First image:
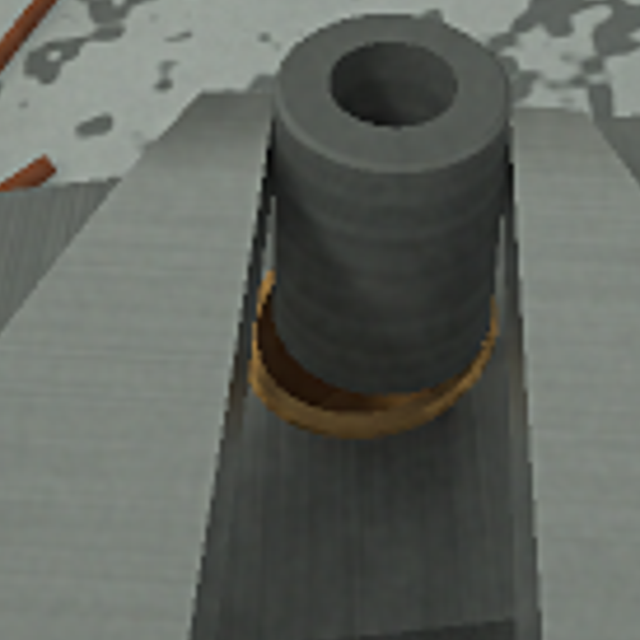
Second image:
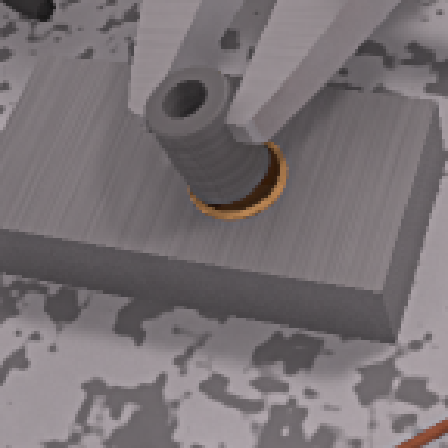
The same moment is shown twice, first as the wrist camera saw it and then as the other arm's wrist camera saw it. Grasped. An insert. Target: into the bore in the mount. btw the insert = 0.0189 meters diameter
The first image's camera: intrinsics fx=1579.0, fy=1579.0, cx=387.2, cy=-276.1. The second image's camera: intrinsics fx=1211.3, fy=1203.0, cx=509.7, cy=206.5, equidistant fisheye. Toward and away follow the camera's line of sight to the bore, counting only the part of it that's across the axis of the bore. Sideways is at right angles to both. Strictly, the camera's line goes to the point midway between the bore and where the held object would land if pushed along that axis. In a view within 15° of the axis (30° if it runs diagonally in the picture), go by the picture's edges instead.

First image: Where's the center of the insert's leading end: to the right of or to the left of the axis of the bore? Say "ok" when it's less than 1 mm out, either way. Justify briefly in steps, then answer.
Bottom at (382,303), bore at (367,317)
Gap along the axis ≈ 1.6 mm
Pushed straight in, it lands at (384,317)
Its miss has a component of 17.6 px to the right
Scale that way ≈ 11.55 px/mm
Offset = 17.6 / 11.55 = 1.5 mm
Final answer: right
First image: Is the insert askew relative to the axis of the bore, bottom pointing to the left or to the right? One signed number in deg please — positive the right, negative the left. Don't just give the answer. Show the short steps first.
Bottom at (382,303)
20 mm back along its center line: (391,125)
If it were straight, that would be at (351,127)
The difference has a component of 38.9 px to the right
At about 12.45 px/mm, that's 38.9 / 12.45 = 3.1 mm
Its top leans asin(3.1 / 20) = 9° that way, so its bottom points to the left
Final answer: -9
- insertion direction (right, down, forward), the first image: [0.12, 0.88, 0.46]
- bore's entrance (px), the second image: (236,174)
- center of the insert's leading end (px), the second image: (228,168)
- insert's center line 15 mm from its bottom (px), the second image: (202,127)
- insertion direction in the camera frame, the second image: [0.04, 0.54, 0.84]
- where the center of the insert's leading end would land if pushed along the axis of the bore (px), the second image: (230,173)
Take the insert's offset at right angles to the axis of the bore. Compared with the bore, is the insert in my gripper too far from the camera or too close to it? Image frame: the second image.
It's too far from the camera.
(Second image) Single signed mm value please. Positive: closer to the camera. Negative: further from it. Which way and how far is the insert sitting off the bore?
-1.1
